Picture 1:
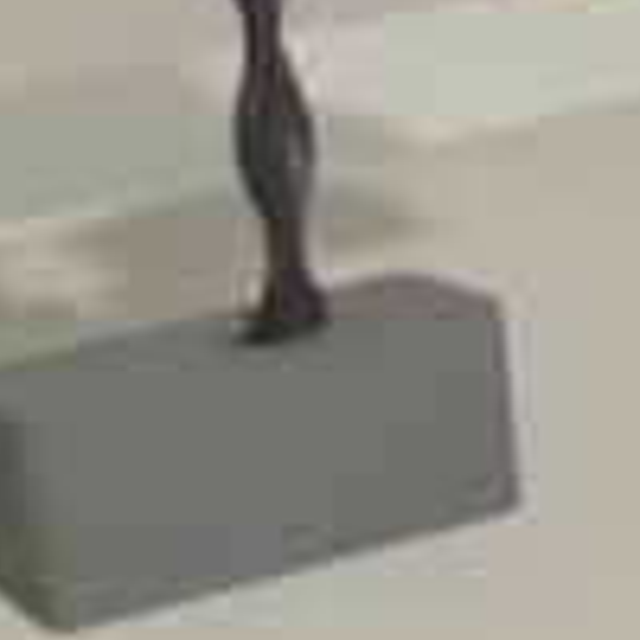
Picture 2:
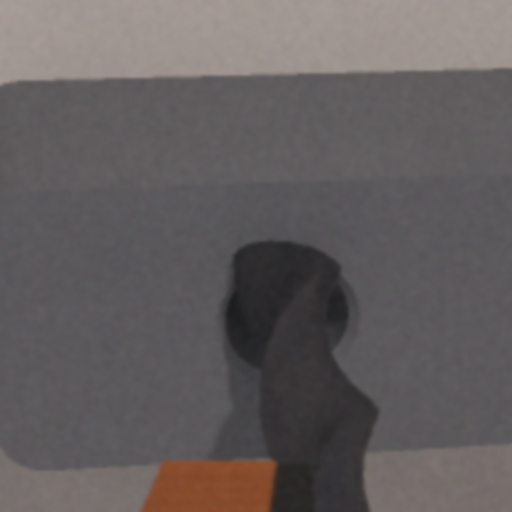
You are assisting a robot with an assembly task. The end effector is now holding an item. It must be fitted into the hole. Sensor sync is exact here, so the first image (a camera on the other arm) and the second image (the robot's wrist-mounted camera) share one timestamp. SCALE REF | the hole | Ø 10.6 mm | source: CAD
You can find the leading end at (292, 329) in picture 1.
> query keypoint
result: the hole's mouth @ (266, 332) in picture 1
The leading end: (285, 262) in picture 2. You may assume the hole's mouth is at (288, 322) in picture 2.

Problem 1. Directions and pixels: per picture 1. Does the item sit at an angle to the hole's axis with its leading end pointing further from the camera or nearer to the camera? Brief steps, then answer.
If it were straight, the item would be seen about 76° from end-on
It's seen about 79° from end-on
Its rear end leans 79 - 76 = 3° further from the camera, so its leading end points nearer to the camera
=> Nearer

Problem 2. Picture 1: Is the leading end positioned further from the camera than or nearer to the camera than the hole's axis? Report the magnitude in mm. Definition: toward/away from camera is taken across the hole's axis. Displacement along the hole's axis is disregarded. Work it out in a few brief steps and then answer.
Picture 1: leading end at (292, 329), hole at (266, 332)
Picture 2: leading end at (285, 262), hole at (288, 322)
Let g be the gap along the axis, d the offset away from picture 1's camera, and s the offset to the right in picture 1
s ≈ 3.0 mm
In picture 1 it looks -0.1 mm out along the axis: 0.97 g + 0.25 d = -0.1
In picture 2 it looks 1.3 mm across the axis (right is positive): -0.66 d - 0.76 s = 1.3
Solving: g = 1.3 mm, d = -5.4 mm
=> 5.4 mm nearer

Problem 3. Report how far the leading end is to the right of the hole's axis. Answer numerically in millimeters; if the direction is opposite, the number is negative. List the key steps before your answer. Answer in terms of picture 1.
Leading end at (292, 329), hole at (266, 332)
Gap along the axis ≈ 1.2 mm
Pushed straight in, it lands at (294, 340)
Its miss has a component of 27.0 px to the right
Scale that way ≈ 9.05 px/mm
Offset = 27.0 / 9.05 = 3.0 mm
=> 3.0

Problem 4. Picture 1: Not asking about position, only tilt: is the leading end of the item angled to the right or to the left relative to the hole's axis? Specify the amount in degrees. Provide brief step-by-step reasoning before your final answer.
Leading end at (292, 329)
30 mm back along its center line: (264, 48)
If it were straight, that would be at (257, 51)
The difference has a component of 7.3 px to the right
At about 9.51 px/mm, that's 7.3 / 9.51 = 0.8 mm
Its rear end leans asin(0.8 / 30) = 2° that way, so its leading end points to the left
=> 2° left
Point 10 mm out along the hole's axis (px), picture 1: (254, 243)
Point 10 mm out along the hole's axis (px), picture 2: (307, 379)
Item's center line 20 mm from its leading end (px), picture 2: (313, 387)
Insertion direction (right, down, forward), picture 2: [-0.20, -0.55, 0.81]
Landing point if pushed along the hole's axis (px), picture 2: (283, 256)

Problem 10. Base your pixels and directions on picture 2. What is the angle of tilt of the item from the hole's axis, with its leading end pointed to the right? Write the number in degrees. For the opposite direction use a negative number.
3

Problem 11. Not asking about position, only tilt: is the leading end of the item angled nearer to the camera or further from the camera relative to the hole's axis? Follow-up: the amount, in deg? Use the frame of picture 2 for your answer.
1° nearer

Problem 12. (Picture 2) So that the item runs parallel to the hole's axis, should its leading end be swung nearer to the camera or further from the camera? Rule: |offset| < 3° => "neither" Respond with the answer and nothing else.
neither

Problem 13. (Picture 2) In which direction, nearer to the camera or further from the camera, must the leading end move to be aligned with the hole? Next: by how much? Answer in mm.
6.1 mm further
